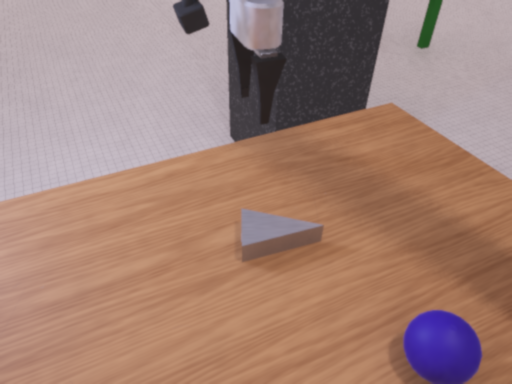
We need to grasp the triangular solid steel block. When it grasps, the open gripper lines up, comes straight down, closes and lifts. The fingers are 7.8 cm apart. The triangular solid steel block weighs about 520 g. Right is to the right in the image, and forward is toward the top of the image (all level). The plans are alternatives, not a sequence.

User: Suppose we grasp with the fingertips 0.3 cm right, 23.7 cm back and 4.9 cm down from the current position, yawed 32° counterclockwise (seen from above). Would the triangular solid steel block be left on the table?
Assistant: Yes

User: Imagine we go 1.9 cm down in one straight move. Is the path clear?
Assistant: Yes.

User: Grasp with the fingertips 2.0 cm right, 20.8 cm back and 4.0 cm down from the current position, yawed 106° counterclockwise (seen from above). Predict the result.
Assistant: A finger hits the triangular solid steel block on the way in.

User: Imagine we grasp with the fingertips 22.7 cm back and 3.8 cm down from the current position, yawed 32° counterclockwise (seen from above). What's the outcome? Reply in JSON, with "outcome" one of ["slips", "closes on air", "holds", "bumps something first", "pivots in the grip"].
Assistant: {"outcome": "slips"}

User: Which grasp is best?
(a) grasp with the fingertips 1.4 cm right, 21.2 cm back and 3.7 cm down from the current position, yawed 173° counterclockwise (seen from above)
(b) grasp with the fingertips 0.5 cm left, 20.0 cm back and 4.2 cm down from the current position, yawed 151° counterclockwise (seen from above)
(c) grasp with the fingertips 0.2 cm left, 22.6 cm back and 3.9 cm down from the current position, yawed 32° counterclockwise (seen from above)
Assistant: (a)

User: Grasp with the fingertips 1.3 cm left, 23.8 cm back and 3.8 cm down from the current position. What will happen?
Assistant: It slips out as the fingers close.
